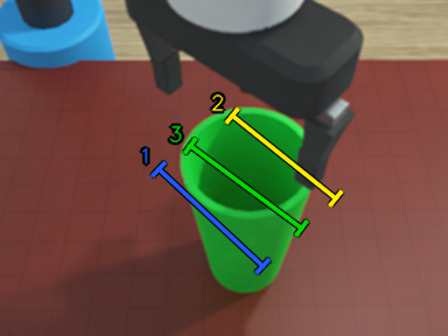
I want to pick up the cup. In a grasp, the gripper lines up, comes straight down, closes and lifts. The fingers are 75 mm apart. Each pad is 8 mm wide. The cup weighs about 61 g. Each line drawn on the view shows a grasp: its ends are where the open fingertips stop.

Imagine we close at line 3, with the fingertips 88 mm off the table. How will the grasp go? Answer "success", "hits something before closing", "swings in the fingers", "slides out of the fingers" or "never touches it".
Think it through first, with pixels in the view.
Open fingertips: (190, 145) and (301, 228)
Way in: clear.
The fingers overlap it by 22 mm from their tips.
Width at the pads: 63 mm
Once gripped, the pads press on it about 5° from head-on.
Weight: about 61 g
Center of mass: (246, 218), 3 mm horizontally from the middle of where it's gripped
The pads can hold that.
Answer: success
